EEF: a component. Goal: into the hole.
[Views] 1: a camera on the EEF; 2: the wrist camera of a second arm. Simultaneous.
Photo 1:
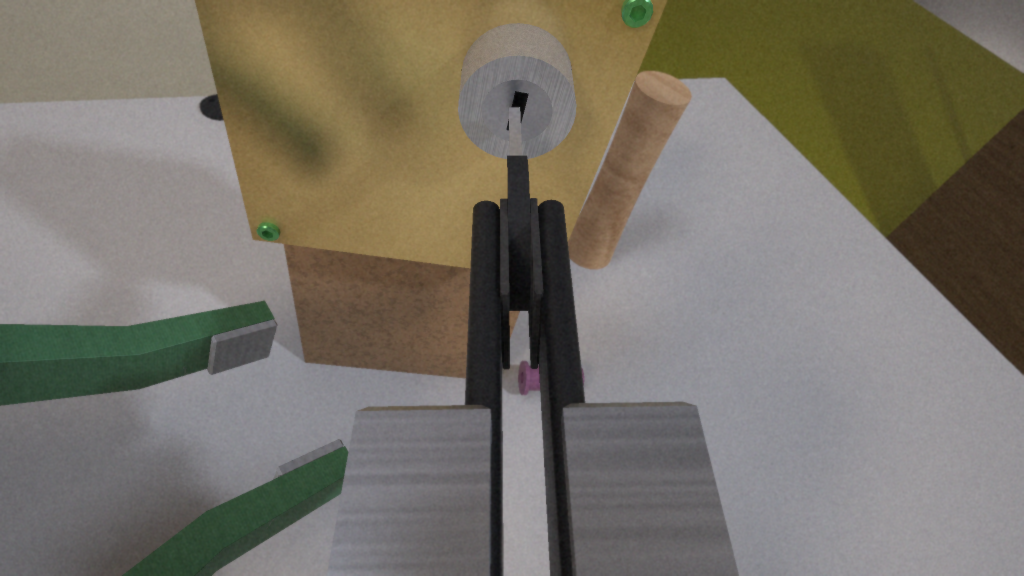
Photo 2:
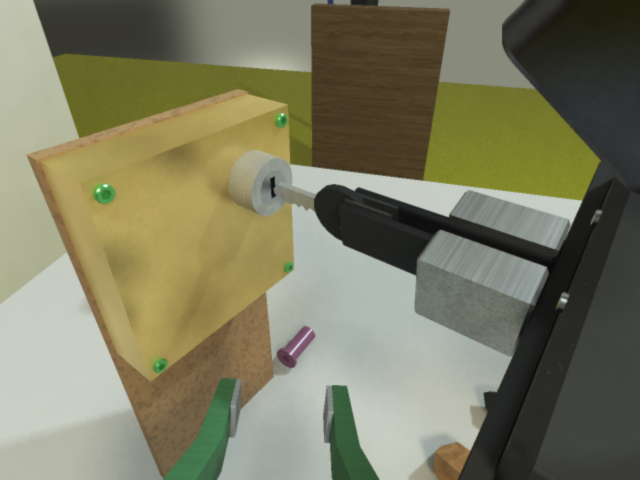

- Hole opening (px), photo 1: (517, 112)
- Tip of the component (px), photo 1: (514, 117)
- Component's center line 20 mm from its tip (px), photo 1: (516, 180)
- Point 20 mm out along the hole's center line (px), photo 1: (517, 173)
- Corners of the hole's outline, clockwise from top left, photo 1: (515, 90), (528, 93), (519, 132), (506, 129)
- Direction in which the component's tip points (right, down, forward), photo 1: [-0.02, -0.78, 0.62]
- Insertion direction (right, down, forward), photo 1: [0.00, -0.78, 0.63]
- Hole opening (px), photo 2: (273, 187)
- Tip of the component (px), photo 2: (275, 189)
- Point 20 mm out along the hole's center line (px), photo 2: (310, 202)
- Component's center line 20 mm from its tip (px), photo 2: (314, 204)
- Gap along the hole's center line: 2.2 mm
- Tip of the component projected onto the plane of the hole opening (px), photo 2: (271, 188)
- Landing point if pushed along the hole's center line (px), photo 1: (514, 111)
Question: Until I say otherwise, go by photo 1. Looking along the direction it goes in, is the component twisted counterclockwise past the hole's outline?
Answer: Yes.
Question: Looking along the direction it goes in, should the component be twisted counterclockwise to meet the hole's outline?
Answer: No.
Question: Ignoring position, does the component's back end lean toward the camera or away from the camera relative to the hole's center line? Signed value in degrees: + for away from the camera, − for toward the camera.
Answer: 0.2
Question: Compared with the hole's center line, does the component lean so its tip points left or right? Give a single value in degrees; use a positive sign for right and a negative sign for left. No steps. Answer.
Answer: -0.8
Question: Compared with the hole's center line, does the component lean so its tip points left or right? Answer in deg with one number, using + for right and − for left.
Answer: -0.8
